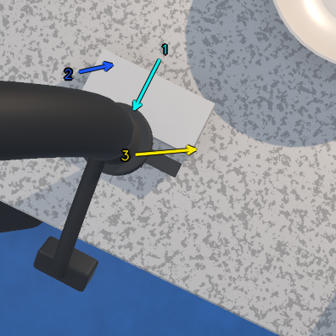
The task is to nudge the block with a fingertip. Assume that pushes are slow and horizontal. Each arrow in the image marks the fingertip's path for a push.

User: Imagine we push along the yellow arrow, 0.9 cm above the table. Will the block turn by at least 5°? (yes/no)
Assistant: yes
